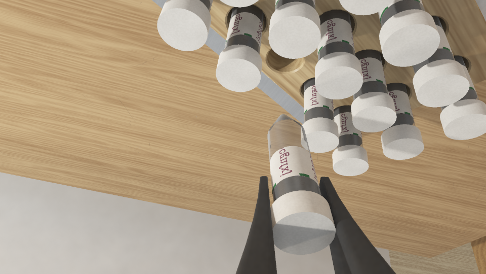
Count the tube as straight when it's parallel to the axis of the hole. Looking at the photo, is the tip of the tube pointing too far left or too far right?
It's pointing too far left.
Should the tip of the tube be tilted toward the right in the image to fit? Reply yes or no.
yes
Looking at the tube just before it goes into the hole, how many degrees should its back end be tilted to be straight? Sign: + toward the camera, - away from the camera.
-19°
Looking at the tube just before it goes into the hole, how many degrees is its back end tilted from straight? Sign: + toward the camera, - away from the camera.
+19°
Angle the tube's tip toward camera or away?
toward
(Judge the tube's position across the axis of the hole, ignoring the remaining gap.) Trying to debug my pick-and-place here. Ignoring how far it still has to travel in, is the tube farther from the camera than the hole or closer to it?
Closer
